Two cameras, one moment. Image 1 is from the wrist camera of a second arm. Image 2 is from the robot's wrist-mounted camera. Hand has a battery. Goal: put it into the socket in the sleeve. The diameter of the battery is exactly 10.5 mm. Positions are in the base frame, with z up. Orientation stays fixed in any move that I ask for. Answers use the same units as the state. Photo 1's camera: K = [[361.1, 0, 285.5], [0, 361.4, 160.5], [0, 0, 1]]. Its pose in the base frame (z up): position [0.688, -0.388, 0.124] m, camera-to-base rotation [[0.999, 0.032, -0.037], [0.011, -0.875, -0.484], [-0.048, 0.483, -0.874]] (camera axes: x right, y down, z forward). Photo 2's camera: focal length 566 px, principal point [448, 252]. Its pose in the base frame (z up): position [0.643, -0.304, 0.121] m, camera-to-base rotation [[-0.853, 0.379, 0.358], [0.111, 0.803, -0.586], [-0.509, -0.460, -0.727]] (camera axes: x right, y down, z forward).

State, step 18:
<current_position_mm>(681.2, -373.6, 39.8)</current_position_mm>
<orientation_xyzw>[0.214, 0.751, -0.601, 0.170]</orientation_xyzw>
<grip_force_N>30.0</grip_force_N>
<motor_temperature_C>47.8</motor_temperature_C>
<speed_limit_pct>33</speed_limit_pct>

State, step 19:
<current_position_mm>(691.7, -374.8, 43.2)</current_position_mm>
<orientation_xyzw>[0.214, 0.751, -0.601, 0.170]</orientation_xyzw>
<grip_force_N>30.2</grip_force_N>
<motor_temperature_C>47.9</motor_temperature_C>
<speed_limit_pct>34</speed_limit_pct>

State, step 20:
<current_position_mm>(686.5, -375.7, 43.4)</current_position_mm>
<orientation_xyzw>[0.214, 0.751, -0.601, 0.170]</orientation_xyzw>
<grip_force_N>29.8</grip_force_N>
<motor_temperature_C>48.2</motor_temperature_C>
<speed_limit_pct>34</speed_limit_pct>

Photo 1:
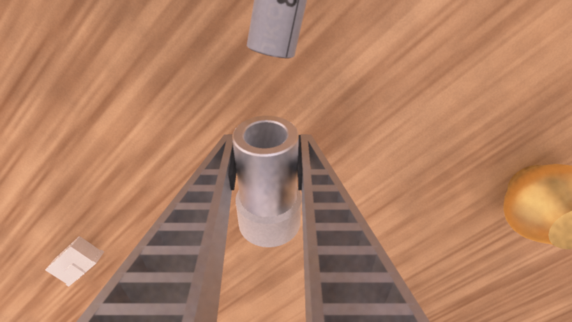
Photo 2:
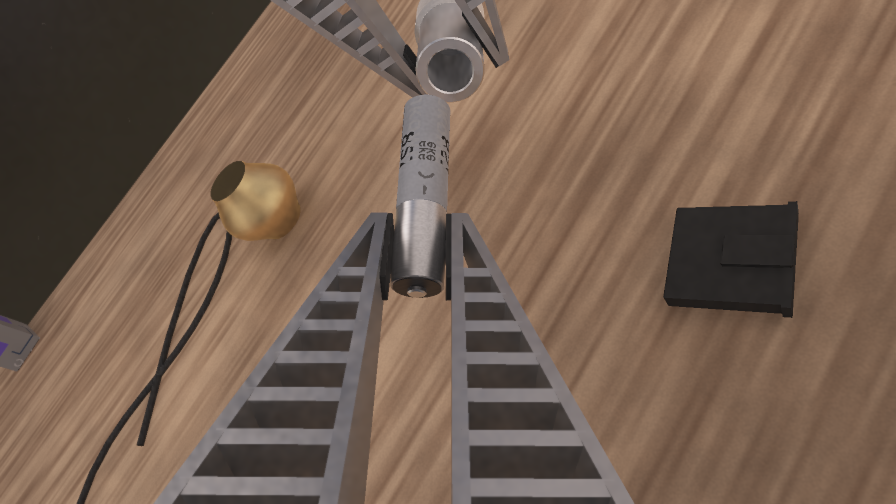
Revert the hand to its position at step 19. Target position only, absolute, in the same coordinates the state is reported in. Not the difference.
(691.7, -374.8, 43.2)

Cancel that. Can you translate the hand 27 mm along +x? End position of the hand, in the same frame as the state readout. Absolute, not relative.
(713.5, -375.7, 43.4)

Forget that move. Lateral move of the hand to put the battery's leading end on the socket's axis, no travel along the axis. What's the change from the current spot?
(-2.6, 1.2, -5.4)
